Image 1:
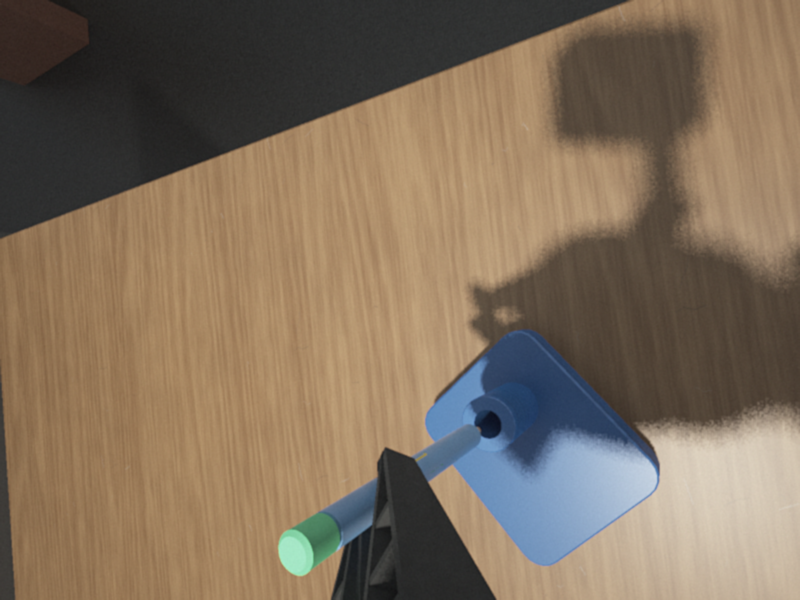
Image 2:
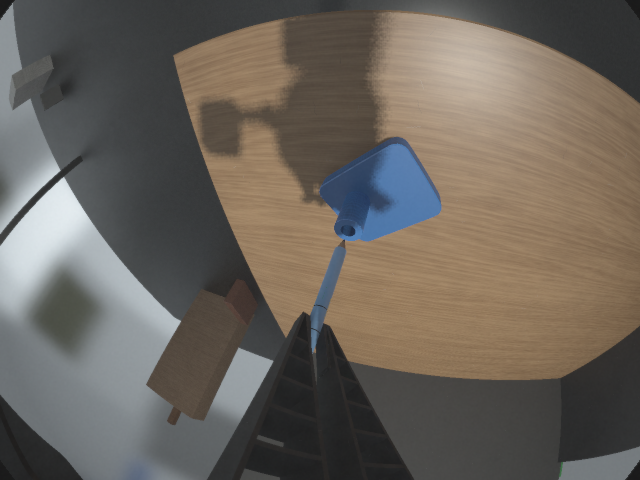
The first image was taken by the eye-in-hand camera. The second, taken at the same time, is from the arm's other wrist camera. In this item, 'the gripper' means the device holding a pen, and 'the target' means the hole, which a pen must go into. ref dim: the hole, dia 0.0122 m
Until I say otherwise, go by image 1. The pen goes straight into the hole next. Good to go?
Yes. It's lined up and straight, so push it straight in.
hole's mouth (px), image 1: (487, 424)
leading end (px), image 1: (480, 428)
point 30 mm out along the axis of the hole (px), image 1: (461, 442)
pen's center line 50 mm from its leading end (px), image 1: (425, 465)
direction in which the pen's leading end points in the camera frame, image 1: [0.48, 0.00, 0.88]
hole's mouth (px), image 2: (348, 230)
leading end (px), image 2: (344, 239)
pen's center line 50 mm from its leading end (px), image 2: (325, 294)
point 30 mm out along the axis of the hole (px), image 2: (338, 258)
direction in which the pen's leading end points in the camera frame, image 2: [0.30, -0.69, 0.65]
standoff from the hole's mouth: 10.8 mm
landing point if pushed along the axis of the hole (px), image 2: (347, 230)
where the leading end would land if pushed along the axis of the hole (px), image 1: (488, 423)
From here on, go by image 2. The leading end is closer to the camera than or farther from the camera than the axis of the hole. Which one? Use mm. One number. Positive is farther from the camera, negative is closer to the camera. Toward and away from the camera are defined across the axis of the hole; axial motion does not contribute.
-0.4
